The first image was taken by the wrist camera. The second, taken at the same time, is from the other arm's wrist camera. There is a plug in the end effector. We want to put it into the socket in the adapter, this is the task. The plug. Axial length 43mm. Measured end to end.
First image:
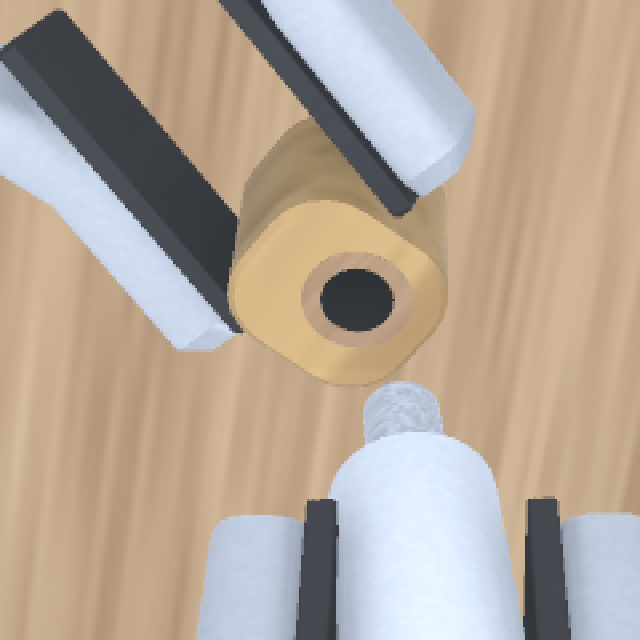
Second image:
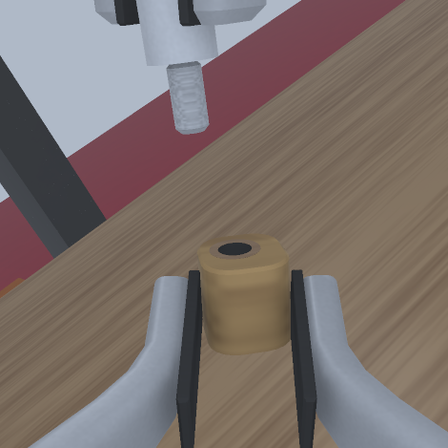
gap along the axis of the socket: 21.2 mm
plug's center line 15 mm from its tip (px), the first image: (417, 538)
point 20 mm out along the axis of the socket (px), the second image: (227, 136)
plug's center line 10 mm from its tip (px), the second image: (183, 67)

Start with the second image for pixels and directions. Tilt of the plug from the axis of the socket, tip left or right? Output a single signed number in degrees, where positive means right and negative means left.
+3.5

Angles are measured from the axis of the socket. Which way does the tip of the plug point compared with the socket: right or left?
Right
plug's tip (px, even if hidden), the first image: (400, 406)
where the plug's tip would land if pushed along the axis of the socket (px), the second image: (203, 252)
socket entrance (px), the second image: (234, 249)
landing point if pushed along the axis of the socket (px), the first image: (402, 256)

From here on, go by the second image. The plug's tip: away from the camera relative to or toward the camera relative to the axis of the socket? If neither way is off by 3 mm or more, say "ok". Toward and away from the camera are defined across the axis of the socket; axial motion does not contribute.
ok
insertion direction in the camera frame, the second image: [0.06, 0.90, 0.43]
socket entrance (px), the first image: (357, 300)
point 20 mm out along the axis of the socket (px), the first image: (349, 443)

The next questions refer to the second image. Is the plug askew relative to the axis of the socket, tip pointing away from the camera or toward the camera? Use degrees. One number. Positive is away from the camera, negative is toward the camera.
-3.4

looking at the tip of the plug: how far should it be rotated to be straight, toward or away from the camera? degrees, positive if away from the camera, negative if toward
+3.4°
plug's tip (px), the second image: (193, 131)

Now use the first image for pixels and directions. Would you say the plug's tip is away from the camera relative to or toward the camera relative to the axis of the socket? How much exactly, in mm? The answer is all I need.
toward, 4.3 mm

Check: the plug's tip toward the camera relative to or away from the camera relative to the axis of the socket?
toward
